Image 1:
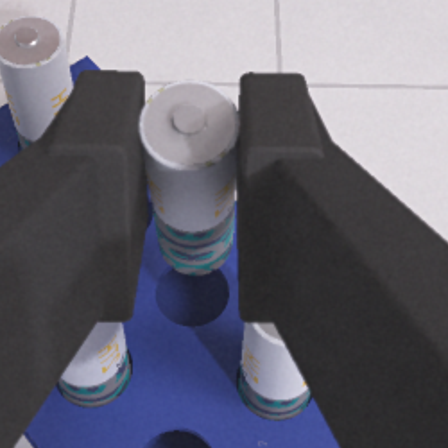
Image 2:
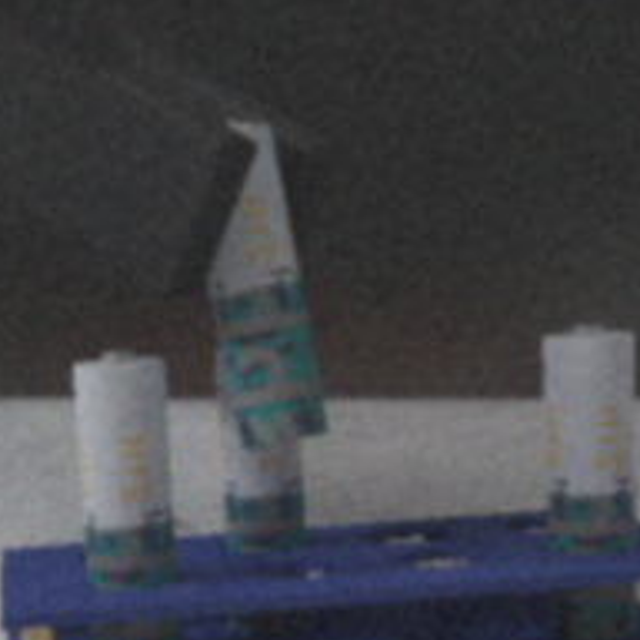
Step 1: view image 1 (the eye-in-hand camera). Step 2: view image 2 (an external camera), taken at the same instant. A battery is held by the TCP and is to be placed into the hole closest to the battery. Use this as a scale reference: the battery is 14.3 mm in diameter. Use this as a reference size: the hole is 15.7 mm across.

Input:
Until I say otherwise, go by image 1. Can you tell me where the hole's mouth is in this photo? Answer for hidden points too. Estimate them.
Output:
[192, 292]

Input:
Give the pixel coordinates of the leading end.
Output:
[195, 239]

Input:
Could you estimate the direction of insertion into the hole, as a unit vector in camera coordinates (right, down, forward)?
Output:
[-0.03, 0.58, 0.81]

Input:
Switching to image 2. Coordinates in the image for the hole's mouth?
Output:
[289, 568]

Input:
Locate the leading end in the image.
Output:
[285, 442]

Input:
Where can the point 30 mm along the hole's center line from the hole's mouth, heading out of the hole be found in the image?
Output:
[280, 384]

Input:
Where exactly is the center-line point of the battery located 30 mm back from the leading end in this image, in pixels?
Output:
[249, 258]

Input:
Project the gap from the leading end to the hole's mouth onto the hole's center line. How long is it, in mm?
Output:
20.7 mm

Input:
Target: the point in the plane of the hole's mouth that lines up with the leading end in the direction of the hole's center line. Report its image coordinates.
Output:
[291, 570]

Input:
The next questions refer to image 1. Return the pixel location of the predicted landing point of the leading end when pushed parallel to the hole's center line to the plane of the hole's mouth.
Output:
[196, 288]

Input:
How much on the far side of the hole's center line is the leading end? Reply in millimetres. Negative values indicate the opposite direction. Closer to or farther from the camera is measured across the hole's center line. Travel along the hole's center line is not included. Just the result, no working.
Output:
0.9

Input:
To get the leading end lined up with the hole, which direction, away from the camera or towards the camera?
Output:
Towards

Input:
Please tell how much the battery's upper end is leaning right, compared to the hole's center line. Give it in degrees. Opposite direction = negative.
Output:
-0.8

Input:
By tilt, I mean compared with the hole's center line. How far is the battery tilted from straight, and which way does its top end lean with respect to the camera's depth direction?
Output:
10.2 degrees, top end toward the camera
